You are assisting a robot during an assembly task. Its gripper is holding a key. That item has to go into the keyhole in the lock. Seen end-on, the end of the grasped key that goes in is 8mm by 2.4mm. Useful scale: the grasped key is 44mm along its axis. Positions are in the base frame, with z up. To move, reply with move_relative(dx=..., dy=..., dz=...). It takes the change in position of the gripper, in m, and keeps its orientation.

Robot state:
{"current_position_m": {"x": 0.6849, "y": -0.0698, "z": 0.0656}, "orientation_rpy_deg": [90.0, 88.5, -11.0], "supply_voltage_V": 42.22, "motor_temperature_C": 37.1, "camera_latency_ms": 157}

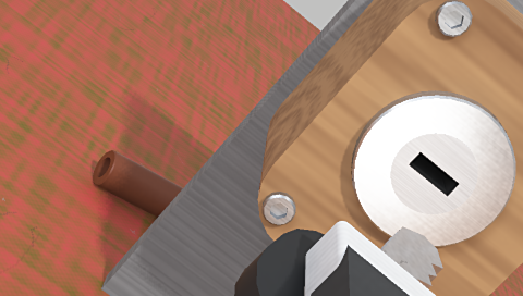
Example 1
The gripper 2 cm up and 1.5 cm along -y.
move_relative(dx=0.0000, dy=-0.0150, dz=0.0200)
